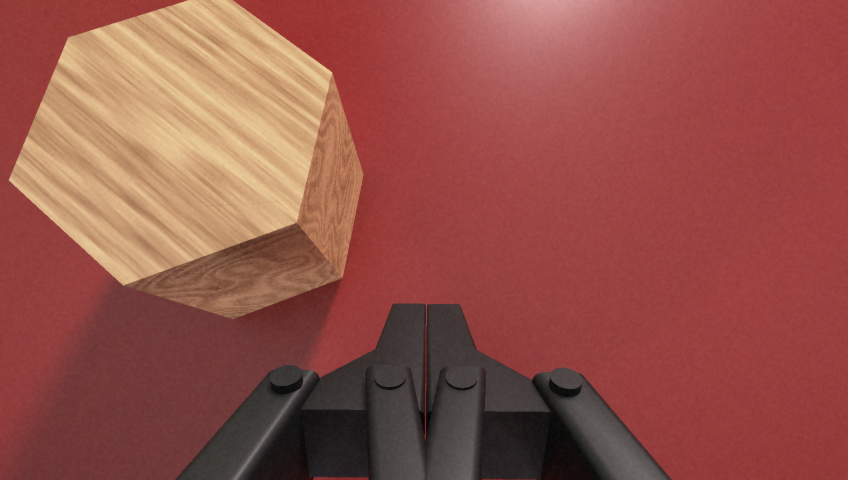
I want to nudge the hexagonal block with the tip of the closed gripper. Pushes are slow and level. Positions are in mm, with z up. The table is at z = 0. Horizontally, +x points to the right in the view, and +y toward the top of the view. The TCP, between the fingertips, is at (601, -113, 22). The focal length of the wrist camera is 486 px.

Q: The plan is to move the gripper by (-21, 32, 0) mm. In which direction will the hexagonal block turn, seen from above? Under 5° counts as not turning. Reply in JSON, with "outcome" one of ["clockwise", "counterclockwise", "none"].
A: {"outcome": "counterclockwise"}

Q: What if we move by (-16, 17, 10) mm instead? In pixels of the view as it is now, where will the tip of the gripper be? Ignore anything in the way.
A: (344, 237)

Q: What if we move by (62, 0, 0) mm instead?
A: (739, 332)

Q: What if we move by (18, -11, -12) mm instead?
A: (510, 390)
